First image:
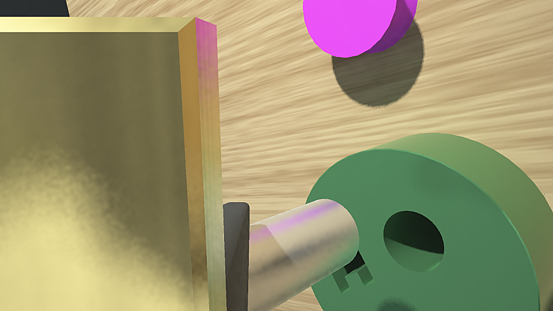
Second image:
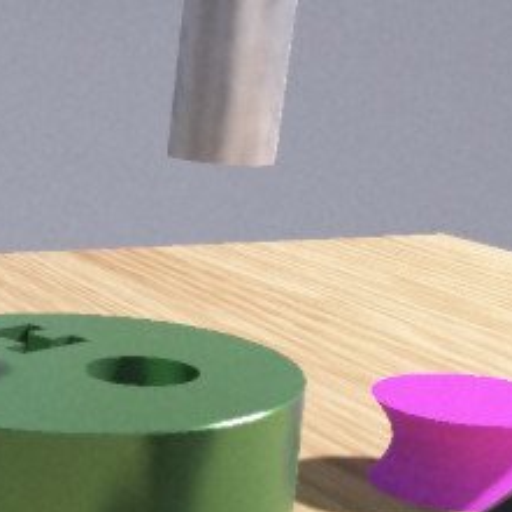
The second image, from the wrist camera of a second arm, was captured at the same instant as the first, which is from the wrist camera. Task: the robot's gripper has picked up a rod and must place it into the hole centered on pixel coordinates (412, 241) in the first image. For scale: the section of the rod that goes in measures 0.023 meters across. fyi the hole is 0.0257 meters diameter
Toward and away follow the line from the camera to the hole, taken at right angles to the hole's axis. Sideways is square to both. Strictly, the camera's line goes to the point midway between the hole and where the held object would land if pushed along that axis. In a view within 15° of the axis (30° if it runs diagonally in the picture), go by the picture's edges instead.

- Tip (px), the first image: [329, 232]
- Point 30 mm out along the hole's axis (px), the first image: [374, 270]
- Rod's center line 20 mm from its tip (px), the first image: [289, 251]
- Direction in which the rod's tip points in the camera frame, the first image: [0.68, -0.14, 0.72]
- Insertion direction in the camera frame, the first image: [0.68, -0.18, 0.71]
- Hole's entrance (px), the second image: [141, 370]
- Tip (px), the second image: [220, 158]
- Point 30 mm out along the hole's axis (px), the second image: [149, 232]
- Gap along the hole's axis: 44.1 mm
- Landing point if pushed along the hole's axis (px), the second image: [204, 359]
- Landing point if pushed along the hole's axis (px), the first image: [392, 198]

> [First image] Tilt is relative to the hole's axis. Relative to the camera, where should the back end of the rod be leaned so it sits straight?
Away from the camera

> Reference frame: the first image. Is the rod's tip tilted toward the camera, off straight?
No.
